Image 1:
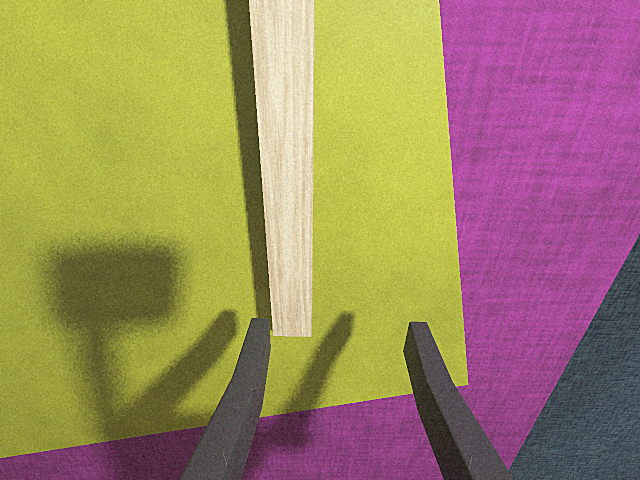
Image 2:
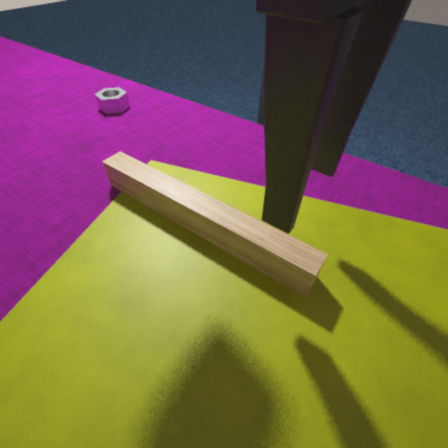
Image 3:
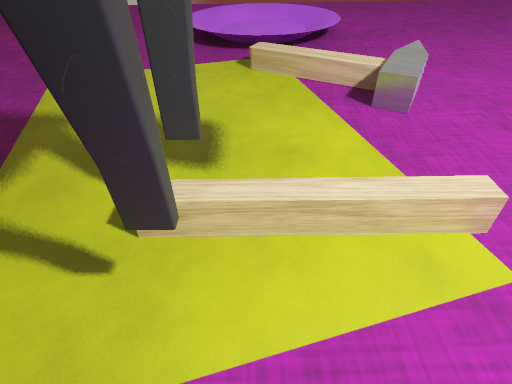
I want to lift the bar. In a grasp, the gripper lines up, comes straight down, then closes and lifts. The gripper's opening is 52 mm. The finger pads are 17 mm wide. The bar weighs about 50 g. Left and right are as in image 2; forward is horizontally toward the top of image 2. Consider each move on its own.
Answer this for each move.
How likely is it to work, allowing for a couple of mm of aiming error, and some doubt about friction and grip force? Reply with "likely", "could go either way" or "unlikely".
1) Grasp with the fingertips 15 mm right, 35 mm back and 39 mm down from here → likely
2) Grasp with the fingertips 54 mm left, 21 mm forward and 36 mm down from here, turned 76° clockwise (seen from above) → unlikely
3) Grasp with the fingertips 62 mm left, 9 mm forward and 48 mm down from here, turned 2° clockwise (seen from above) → likely
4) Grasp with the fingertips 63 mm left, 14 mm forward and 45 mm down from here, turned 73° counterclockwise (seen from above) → unlikely
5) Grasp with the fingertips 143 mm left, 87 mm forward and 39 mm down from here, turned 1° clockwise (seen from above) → unlikely
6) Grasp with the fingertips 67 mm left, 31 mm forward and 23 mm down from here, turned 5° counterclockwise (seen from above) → unlikely
